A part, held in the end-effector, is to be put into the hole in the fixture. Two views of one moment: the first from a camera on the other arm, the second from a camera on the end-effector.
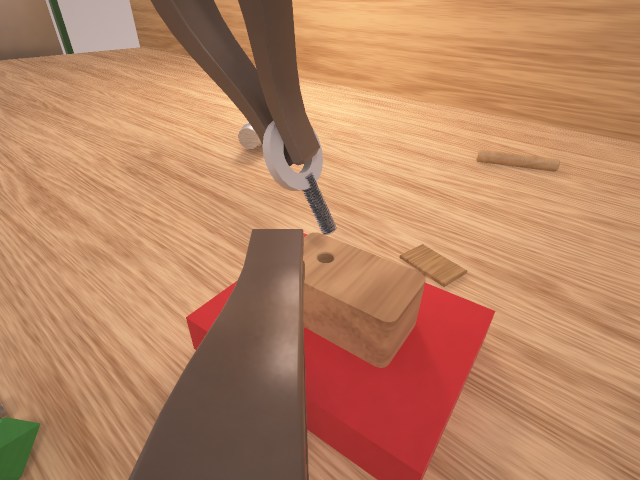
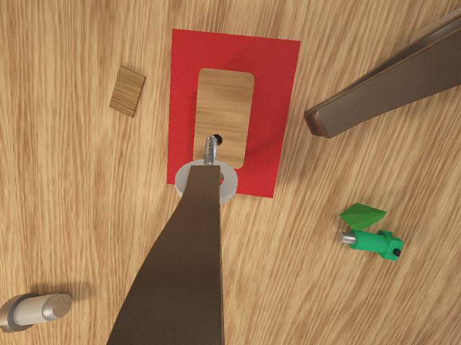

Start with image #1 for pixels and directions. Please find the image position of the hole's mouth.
(325, 257)
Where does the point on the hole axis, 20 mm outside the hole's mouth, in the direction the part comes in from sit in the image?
(326, 224)
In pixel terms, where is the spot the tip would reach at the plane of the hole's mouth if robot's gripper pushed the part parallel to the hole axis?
(328, 257)
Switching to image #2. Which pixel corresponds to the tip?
(211, 140)
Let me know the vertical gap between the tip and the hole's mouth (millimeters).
16.3 mm
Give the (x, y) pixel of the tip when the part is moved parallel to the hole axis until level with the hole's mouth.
(215, 138)
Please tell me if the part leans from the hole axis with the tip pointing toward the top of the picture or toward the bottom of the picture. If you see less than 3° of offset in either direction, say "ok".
Up
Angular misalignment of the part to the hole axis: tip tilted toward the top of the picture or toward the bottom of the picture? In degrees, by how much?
Up, 25°
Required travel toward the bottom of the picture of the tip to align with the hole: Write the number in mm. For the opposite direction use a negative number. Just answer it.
1.5
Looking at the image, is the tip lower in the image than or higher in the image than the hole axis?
Higher
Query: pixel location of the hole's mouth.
(216, 140)
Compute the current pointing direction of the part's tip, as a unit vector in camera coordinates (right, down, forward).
[0.00, -0.64, 0.77]
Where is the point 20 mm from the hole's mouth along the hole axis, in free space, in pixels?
(211, 143)
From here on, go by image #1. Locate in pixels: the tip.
(329, 230)
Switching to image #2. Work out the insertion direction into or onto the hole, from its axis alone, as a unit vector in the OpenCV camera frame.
[0.09, -0.26, 0.96]
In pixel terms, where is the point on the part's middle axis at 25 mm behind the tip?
(209, 162)
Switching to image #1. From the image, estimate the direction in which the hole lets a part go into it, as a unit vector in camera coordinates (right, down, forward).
[-0.02, 0.83, 0.56]
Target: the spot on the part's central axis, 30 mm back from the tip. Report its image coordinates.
(304, 176)
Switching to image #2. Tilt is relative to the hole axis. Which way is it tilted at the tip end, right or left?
left
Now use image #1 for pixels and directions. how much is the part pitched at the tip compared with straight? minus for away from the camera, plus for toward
+7°
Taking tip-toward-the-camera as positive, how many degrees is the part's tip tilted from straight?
7 degrees
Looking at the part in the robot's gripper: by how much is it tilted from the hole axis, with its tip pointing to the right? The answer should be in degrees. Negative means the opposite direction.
24
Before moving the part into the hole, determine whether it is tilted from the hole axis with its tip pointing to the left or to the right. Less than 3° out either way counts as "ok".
Right
